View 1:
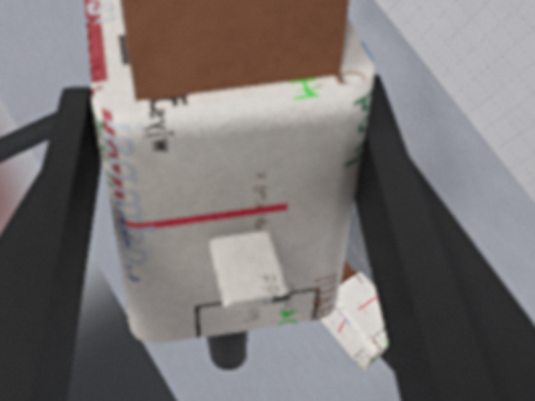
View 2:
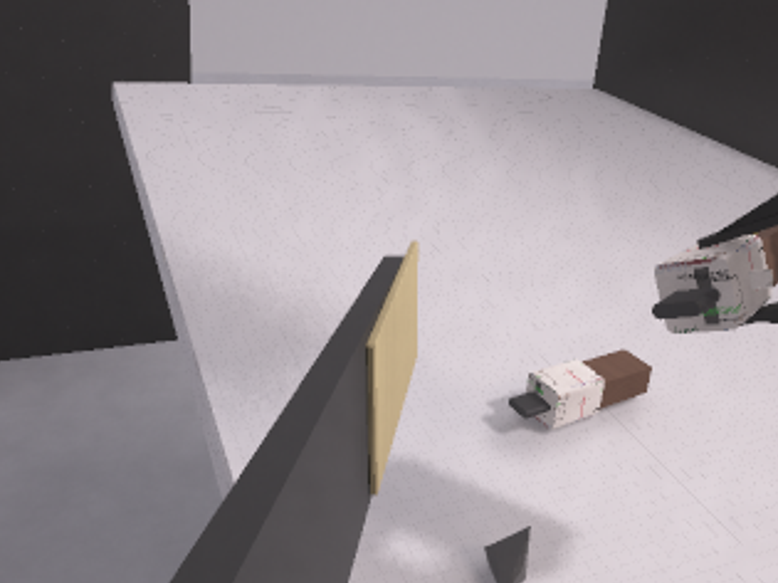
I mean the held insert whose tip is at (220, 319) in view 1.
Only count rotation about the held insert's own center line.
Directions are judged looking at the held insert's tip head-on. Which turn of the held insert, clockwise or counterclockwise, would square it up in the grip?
Counterclockwise
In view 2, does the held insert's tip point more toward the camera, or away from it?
Toward
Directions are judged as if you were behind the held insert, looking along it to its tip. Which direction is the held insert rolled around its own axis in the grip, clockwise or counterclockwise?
Counterclockwise
